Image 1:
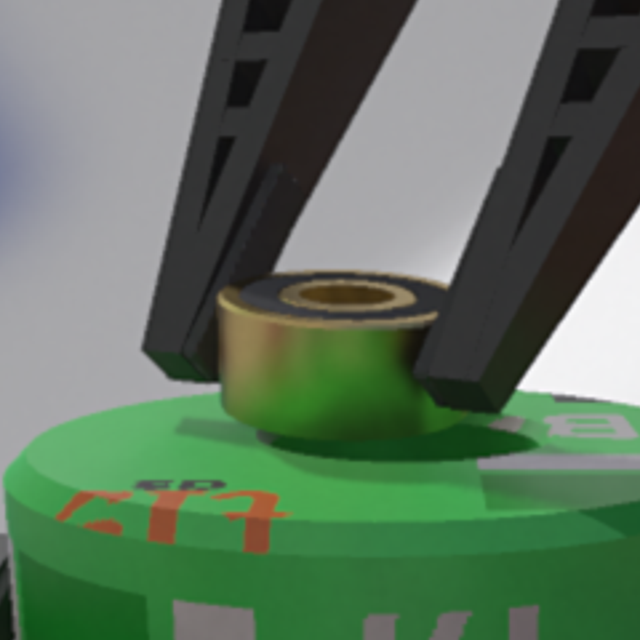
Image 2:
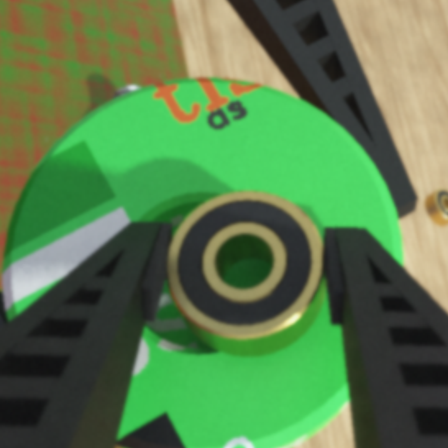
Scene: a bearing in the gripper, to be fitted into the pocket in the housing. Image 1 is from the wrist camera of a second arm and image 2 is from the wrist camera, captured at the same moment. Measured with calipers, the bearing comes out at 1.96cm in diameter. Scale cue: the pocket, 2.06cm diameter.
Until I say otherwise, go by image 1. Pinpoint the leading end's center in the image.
(346, 401)
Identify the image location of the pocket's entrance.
(405, 432)
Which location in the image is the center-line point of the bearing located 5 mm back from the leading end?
(346, 339)
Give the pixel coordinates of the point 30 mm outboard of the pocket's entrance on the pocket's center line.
(405, 6)
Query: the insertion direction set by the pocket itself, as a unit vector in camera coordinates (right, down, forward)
[-0.01, 0.96, 0.28]
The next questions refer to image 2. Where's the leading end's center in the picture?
(251, 284)
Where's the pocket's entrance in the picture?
(200, 271)
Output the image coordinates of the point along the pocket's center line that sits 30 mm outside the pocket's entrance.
(181, 191)
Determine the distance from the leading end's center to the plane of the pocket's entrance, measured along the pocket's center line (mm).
1
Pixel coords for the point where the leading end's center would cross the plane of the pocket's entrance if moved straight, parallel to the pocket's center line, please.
(251, 287)
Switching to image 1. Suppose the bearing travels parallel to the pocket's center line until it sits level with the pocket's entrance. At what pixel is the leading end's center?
(346, 419)
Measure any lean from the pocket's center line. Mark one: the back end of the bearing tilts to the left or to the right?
right
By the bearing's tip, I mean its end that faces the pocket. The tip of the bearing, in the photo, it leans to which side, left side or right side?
left
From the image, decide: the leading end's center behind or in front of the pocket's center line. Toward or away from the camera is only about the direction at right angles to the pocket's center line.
behind
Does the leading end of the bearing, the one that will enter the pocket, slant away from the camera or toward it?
away
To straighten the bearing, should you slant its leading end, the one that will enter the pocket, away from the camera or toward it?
toward
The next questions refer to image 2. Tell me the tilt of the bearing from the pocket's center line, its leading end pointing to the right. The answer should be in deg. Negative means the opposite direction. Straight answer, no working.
4
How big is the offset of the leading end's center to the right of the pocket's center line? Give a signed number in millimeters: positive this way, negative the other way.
6
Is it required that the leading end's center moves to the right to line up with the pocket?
no
